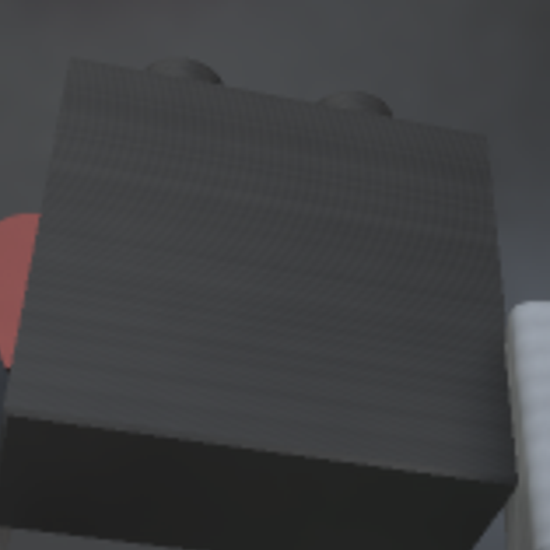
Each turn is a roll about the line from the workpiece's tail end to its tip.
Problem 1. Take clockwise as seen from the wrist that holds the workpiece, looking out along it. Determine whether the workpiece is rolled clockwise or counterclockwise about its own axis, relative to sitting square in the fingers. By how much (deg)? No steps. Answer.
16° clockwise
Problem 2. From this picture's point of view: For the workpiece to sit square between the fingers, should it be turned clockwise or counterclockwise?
counterclockwise
